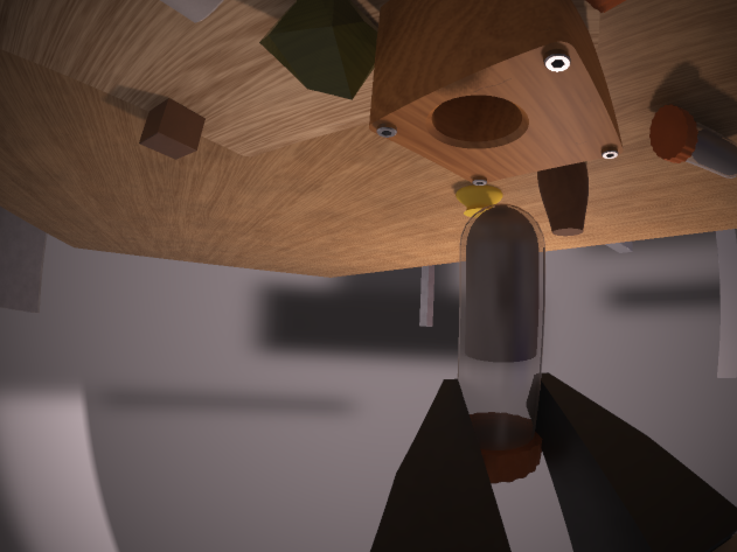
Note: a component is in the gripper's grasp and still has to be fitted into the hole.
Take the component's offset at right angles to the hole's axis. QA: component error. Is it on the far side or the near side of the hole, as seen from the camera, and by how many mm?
Far side, 8.8 mm
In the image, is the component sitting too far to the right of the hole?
Yes
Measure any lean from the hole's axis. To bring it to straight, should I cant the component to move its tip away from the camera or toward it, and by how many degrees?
Tip away from the camera, 6.8°
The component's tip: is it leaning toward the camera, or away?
toward
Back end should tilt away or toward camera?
toward
